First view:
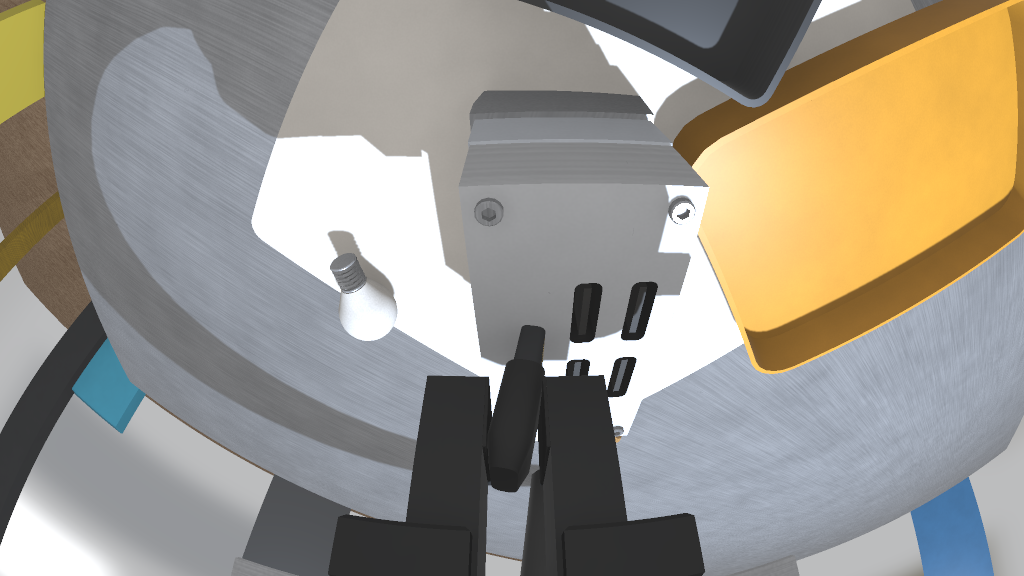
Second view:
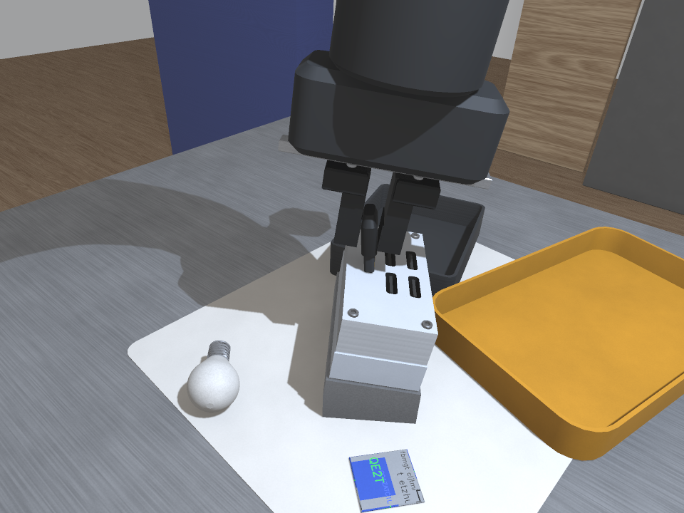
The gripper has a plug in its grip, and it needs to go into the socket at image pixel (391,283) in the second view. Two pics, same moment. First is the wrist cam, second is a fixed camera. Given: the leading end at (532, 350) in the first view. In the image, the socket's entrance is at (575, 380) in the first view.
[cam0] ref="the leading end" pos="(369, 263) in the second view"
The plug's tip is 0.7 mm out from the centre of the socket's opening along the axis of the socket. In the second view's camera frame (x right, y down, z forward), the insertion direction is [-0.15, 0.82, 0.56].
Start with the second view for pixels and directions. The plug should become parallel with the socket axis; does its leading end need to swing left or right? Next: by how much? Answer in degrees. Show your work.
Leading end at (369, 263)
30 mm back along its center line: (369, 219)
If it were straight, that would be at (379, 220)
The difference has a component of 10.0 px left
At about 1.75 px/mm, that's 10.0 / 1.75 = 5.7 mm
Its tail end leans asin(5.7 / 30) = 11° that way, so its leading end points right
So: Left, 11°
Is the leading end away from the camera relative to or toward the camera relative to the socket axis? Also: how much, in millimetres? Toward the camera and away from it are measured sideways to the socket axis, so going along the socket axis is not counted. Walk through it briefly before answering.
The second view: leading end at (369, 263), socket at (391, 283)
The first view: leading end at (532, 350), socket at (575, 380)
Let g be the gap along the axis, d the offset away from the second view's camera, and s the offset to the right in the second view
s ≈ -15.2 mm
In the second view it looks 8.0 mm out along the axis: 0.82 g + 0.58 d + 0.02 s = 8.0
In the first view it looks -9.3 mm out along the axis: 0.82 g - 0.54 d + 0.18 s = -9.3
Solving: g = 0.7 mm, d = 13.3 mm
So: Away, 13.3 mm
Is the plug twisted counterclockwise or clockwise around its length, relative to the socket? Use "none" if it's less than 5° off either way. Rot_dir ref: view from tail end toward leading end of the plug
none
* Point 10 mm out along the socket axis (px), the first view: (579, 409)
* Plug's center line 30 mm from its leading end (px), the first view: (510, 453)
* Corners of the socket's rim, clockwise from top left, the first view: (567, 359), (591, 358), (583, 399), (562, 400)
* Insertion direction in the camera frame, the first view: [0.00, -0.66, 0.76]
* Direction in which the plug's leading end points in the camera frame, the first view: [0.19, -0.65, 0.74]
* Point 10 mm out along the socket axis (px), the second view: (395, 269)
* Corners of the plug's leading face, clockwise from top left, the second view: (365, 254), (375, 254), (374, 273), (363, 272)
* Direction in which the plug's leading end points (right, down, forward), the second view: [0.04, 0.83, 0.55]
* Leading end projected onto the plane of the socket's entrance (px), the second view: (369, 264)
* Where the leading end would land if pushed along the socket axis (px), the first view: (532, 348)
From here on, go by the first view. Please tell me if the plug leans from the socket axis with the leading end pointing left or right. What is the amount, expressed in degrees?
Right, 11°
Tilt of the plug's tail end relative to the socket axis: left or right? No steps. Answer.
Left
